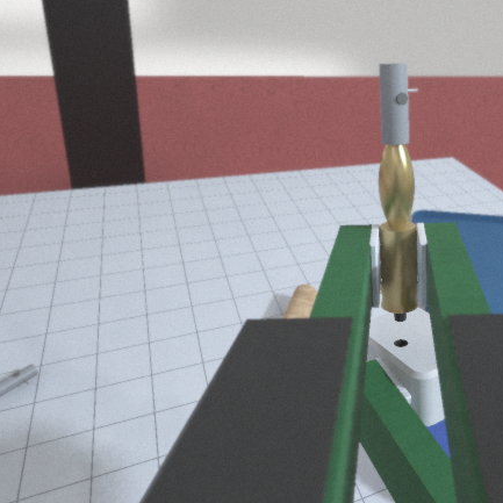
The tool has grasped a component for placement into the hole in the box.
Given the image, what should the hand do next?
It's lined up and straight, so push it straight in.
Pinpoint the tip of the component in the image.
(400, 318)
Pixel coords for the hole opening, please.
(400, 343)
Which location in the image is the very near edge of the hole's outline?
(401, 346)
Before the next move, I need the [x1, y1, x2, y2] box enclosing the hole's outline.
[394, 339, 407, 346]
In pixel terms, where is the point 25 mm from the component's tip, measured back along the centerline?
(398, 239)
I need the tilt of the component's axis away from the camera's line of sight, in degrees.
62
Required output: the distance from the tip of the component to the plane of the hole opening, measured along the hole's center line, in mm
8.0
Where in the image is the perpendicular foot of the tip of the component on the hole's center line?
(400, 318)
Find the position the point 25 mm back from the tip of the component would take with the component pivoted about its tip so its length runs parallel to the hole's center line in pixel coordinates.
(398, 239)
